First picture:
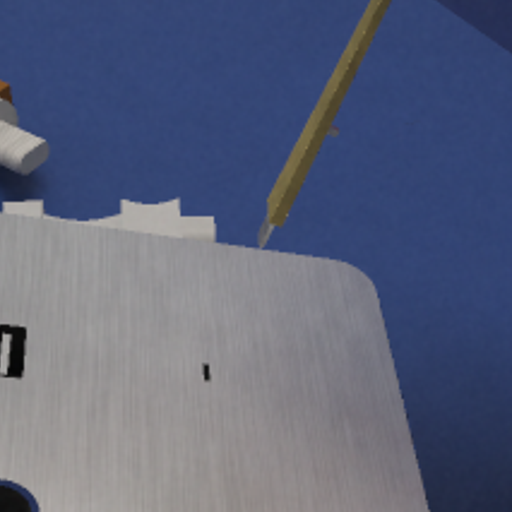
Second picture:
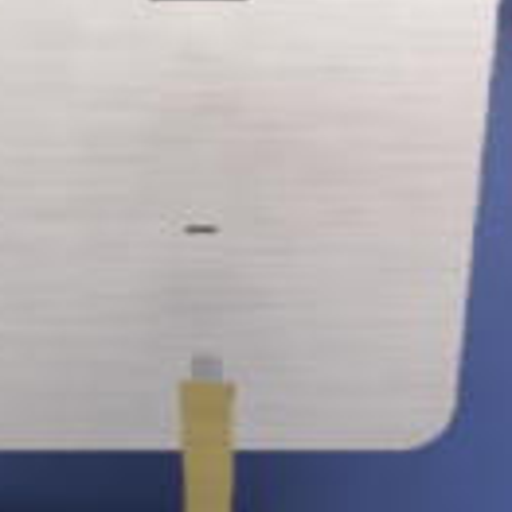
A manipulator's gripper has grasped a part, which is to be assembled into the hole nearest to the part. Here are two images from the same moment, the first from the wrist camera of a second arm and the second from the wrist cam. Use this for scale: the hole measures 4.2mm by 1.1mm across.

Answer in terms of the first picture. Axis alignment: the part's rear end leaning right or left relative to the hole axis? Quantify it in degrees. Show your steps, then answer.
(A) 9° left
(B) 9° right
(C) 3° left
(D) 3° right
Tip at (260, 241)
30 mm back along its center line: (354, 53)
If it were straight, that would be at (318, 46)
The difference has a component of 36.7 px right
At about 7.8 px/mm, that's 36.7 / 7.8 = 4.7 mm
Its rear end leans asin(4.7 / 30) = 9° that way, so its tip points left
Answer: B
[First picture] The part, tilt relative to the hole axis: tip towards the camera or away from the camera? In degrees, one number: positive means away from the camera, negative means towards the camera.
-4
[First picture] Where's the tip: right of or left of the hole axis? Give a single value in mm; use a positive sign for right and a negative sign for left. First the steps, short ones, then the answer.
Tip at (260, 241), hole at (206, 372)
Gap along the axis ≈ 27.8 mm
Pushed straight in, it lands at (221, 369)
Its miss has a component of 13.9 px right
Scale that way ≈ 5.59 px/mm
Offset = 13.9 / 5.59 = 2.5 mm
Answer: +2.5
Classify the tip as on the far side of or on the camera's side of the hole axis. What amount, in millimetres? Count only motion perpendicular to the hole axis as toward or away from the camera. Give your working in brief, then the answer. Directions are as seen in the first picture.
The first picture: tip at (260, 241), hole at (206, 372)
The second picture: tip at (206, 357), hole at (201, 229)
Let g be the gap along the axis, d the offset away from the first picture's camera, and s the offset to the right in the first picture
s ≈ 2.5 mm
In the first picture it looks 21.4 mm out along the axis: 0.72 g + 0.69 d - 0.01 s = 21.4
In the second picture it looks 1.3 mm across the axis (right is positive): 0.98 d - 0.21 s = 1.3
Solving: g = 28.0 mm, d = 1.9 mm
Answer: far side, 1.9 mm
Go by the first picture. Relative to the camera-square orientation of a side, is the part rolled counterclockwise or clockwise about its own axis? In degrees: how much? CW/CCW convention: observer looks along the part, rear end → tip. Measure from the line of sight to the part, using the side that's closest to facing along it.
Can't tell exactly from this view: probably between 2° counterclockwise and 41° counterclockwise. I'd look again from closer, or from another side.
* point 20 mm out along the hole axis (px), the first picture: (231, 283)
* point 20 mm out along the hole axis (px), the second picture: (198, 303)
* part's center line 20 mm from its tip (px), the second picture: (208, 481)
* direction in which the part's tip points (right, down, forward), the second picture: [-0.02, -0.66, 0.75]
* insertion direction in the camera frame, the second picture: [0.01, -0.52, 0.85]
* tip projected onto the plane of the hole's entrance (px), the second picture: (210, 248)
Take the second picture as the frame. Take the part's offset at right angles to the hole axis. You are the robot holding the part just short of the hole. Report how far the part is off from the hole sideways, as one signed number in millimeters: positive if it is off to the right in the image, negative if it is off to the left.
+1.2 mm
